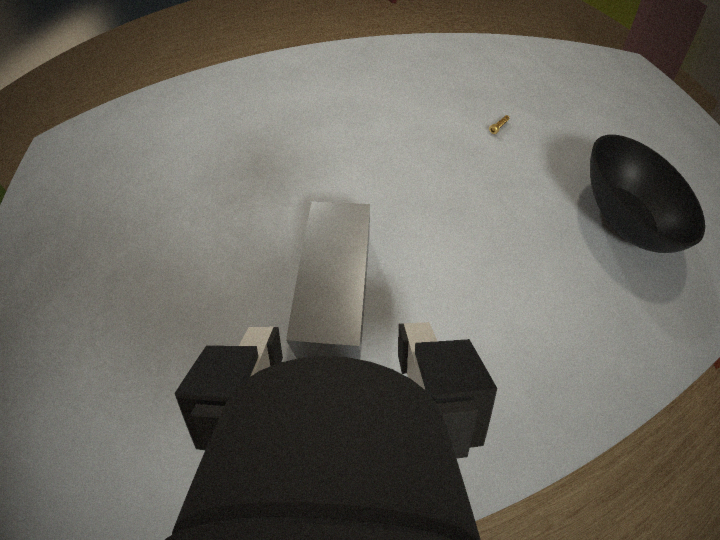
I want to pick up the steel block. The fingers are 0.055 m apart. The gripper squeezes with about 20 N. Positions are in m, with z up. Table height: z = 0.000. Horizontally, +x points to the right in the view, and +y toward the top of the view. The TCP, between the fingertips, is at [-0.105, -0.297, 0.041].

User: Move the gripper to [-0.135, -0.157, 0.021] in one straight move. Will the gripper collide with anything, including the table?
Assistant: Yes

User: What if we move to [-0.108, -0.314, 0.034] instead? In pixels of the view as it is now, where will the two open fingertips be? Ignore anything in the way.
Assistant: [274, 380] and [391, 378]

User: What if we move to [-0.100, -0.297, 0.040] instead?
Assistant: [290, 343] and [407, 340]
